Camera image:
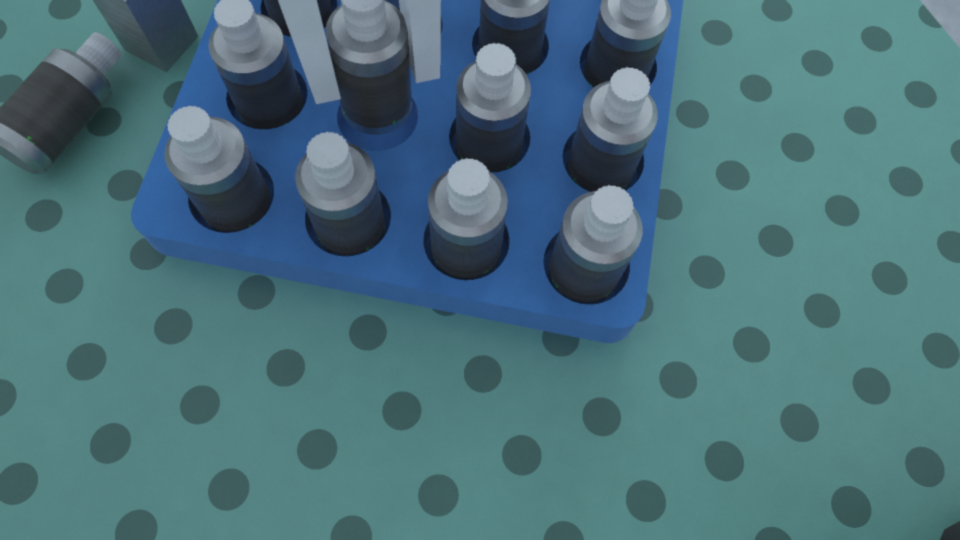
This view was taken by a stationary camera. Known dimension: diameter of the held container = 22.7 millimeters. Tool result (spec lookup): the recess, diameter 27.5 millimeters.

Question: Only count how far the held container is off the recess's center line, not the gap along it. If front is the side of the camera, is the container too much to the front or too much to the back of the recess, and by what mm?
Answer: Too much to the front, 4.3 mm.

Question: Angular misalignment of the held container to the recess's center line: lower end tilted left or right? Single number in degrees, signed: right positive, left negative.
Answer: -1

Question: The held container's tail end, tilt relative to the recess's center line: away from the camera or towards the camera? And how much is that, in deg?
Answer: 0 degrees
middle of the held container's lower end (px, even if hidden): [377, 108]
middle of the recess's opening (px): [377, 115]
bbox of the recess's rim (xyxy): [337, 81, 417, 150]
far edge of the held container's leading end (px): [373, 84]
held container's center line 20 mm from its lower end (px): [372, 70]
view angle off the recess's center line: 33 degrees
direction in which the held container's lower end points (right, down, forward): [-0.05, 0.37, 0.93]
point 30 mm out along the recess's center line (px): [368, 60]
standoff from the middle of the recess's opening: 10.8 mm
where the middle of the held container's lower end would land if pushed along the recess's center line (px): [380, 126]
